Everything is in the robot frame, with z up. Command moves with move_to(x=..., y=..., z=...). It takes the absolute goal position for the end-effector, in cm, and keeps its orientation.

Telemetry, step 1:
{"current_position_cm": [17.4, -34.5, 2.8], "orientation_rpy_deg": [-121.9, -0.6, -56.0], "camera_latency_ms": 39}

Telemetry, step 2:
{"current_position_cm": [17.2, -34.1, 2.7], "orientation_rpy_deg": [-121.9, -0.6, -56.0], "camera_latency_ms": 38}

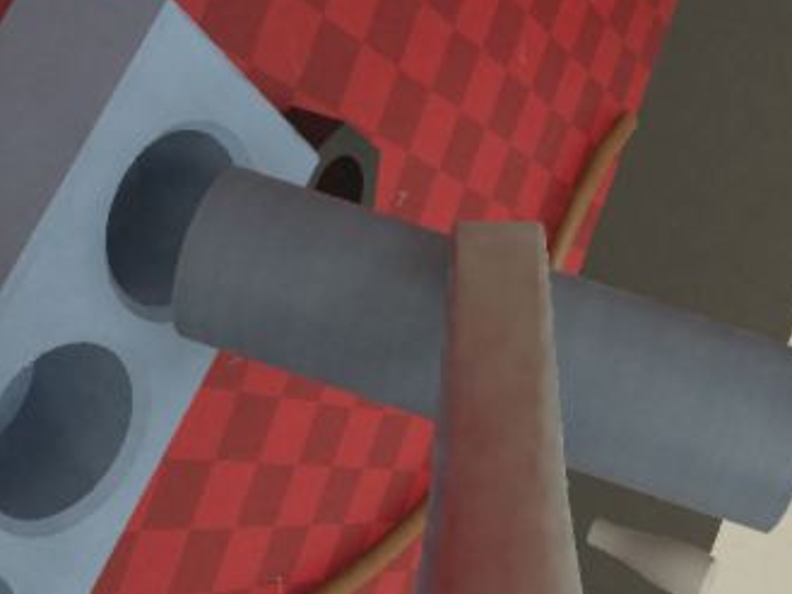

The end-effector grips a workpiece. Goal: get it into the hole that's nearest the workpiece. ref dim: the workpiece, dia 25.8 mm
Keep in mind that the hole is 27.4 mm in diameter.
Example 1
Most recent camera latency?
38 ms
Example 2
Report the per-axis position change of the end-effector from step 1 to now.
[-0.2, 0.4, -0.1]
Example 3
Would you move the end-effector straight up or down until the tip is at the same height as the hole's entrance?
move_to(x=17.2, y=-34.1, z=1.8)
